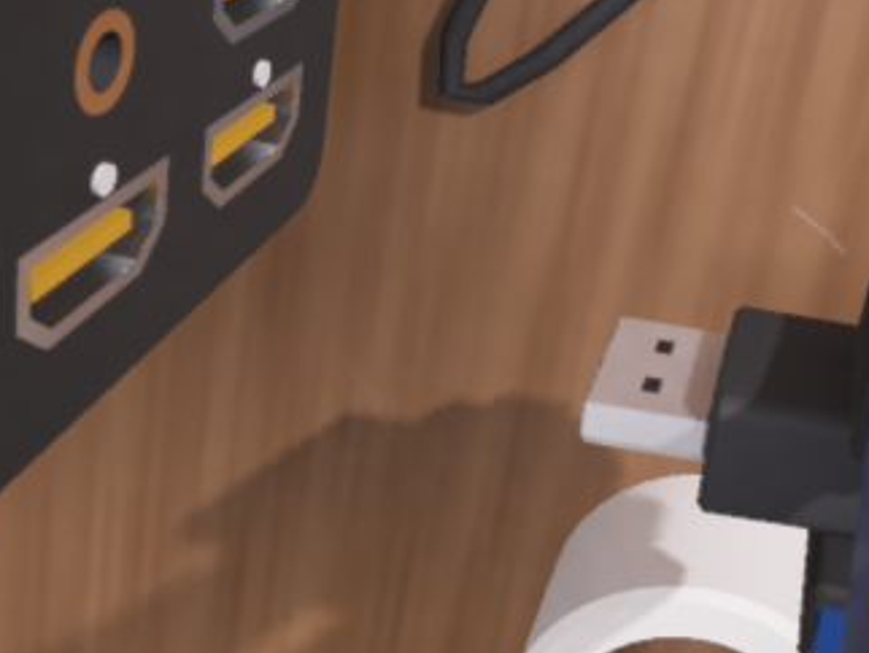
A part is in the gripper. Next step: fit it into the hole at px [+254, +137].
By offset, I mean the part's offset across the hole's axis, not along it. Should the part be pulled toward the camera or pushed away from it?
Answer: pushed

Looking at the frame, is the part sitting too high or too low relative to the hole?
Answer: Too low

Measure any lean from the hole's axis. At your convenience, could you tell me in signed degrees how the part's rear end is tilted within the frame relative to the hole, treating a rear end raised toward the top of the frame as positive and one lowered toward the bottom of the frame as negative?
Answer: +3°
